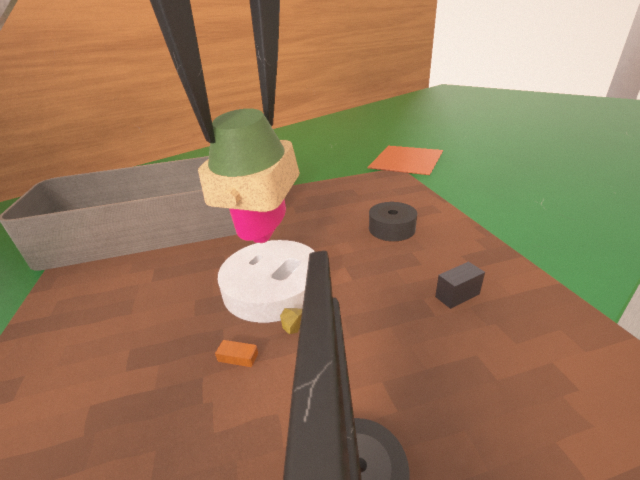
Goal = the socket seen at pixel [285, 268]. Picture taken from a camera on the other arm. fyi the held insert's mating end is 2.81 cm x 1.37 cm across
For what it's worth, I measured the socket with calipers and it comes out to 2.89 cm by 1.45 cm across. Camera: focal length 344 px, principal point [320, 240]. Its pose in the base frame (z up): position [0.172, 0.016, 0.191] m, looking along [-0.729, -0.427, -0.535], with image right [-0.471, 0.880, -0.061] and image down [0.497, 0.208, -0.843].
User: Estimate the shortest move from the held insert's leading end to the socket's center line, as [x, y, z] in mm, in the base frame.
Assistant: [0.7, 15.9, 0.0]

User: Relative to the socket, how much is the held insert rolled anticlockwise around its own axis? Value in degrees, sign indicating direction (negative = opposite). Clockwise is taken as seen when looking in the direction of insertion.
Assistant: +12

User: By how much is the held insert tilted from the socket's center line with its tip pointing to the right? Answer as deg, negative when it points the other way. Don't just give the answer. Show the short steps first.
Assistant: Tip at [265, 232]
50 mm back along its center line: [252, 177]
If it were straight, that would be at [255, 173]
The difference has a component of 3.5 px to the left
At about 1.41 px/mm, that's 3.5 / 1.41 = 2.5 mm
Its back end leans asin(2.5 / 50) = 3° that way, so its tip points to the right
Answer: +3

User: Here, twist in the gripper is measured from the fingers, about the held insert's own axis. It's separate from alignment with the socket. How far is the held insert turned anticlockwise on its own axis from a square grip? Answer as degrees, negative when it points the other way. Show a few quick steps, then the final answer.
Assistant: Across its tip, its midline runs from [257, 231] to [272, 233]
Square in the fingers, that would run from [260, 229] to [270, 235]
So it's rolled about 26° anticlockwise
Answer: +26

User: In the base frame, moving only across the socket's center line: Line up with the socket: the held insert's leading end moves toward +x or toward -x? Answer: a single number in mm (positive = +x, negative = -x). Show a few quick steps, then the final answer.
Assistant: Move to the right ≈ 11.8 mm, along [-0.63, 0.77, 0.00]
Move further from the camera ≈ -10.6 mm, along [-0.77, -0.63, 0.00]
x: 11.8 × -0.63 + -10.6 × -0.77 = 0.7 mm
Answer: +0.7

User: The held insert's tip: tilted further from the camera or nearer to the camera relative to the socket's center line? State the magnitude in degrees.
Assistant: 7 degrees further

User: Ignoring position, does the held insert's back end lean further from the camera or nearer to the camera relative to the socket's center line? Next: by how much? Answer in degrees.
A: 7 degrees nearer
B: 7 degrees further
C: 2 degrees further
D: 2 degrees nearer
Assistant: A

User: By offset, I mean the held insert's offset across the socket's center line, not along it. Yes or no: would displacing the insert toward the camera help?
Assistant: Yes

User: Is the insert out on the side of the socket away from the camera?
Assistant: Yes
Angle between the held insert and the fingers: 8 degrees
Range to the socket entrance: 28.8 cm
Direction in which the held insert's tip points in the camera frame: [0.08, 0.76, 0.64]
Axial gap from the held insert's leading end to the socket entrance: 31.1 mm
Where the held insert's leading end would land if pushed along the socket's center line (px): [270, 263]
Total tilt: 8 degrees
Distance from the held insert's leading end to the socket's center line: 15.9 mm
